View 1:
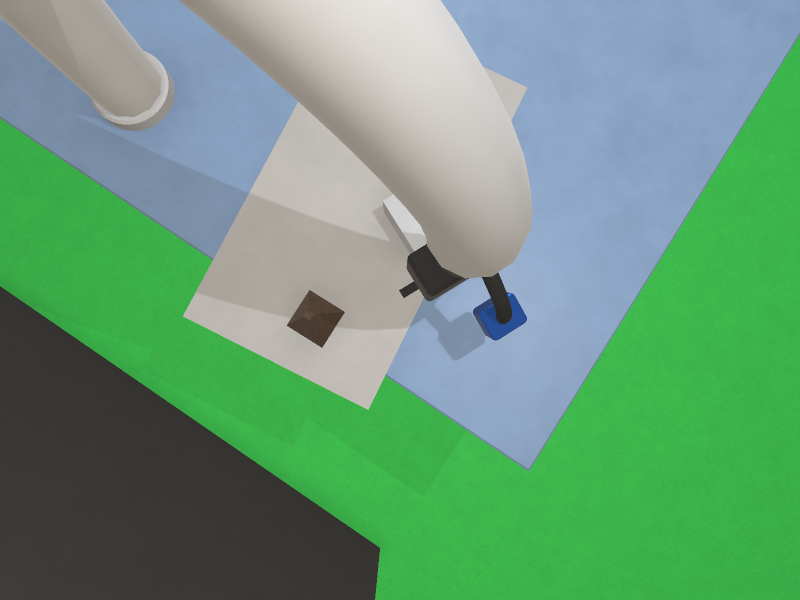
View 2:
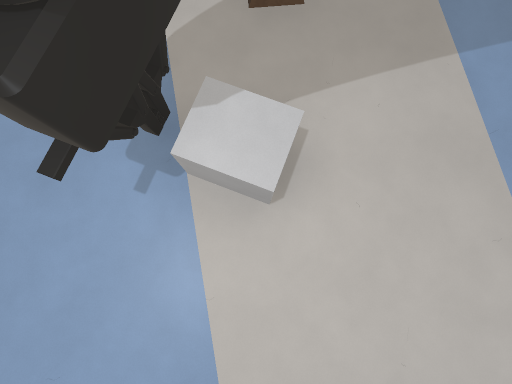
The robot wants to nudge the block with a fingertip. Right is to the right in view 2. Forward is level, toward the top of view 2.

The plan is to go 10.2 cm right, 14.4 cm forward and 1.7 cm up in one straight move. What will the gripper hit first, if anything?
The wooden pyramid
